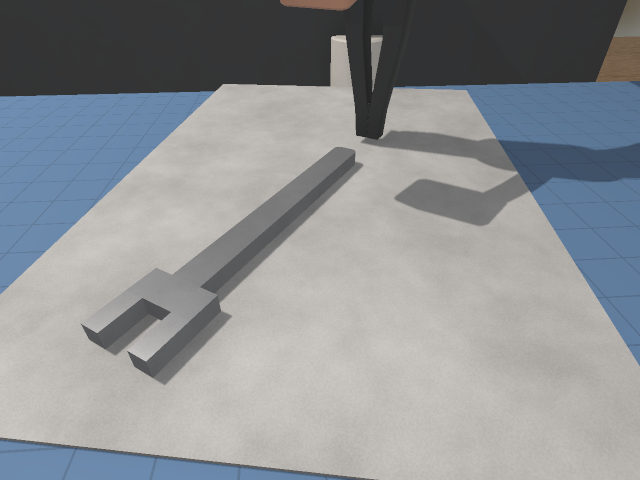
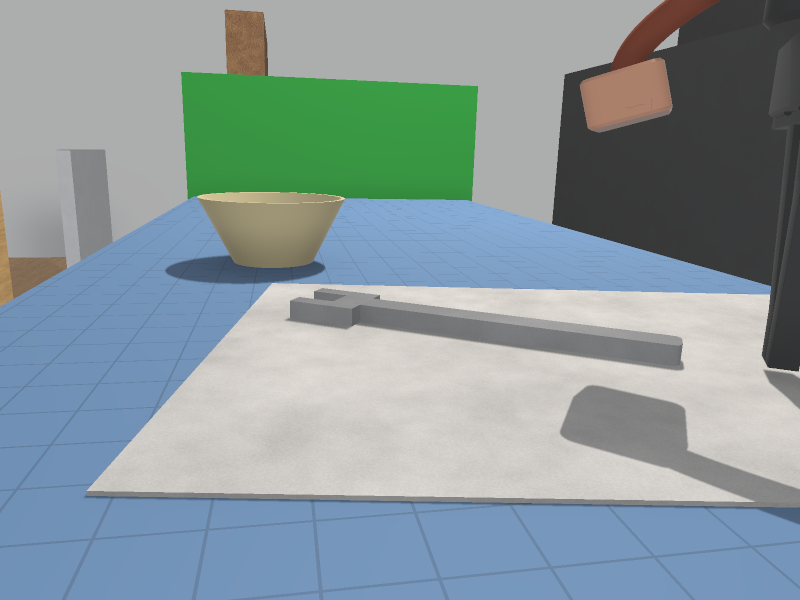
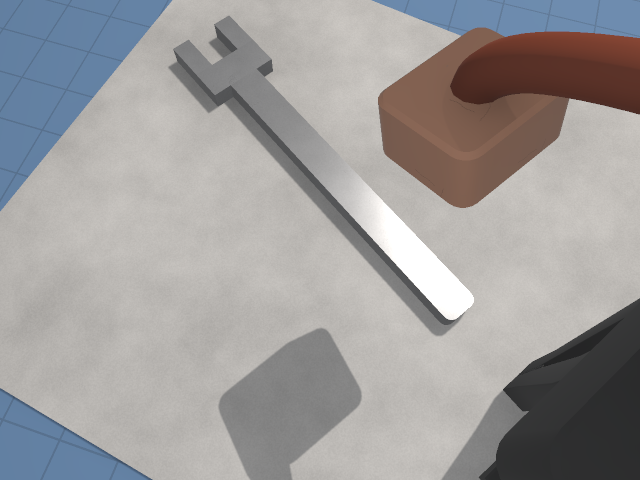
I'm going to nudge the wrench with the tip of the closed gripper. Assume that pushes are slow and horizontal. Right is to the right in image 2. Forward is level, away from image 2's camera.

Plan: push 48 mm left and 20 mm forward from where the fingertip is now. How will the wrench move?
It slides along with almost no turn.
